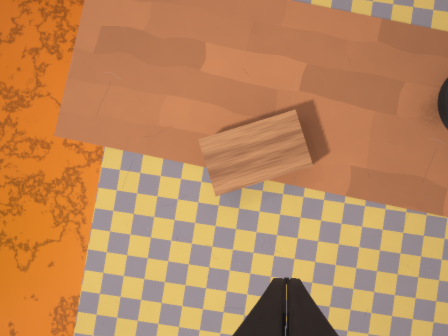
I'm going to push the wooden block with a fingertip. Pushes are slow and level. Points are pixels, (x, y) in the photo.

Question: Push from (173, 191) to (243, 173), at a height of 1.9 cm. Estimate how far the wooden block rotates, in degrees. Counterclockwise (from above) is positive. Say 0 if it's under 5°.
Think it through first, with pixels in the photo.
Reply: In the photo, it goes mostly right.
The center of mass is at (257, 153).
The push's line passes below the center of mass.
Pushing right, below the center of mass, turns it counterclockwise.
Answer: 13
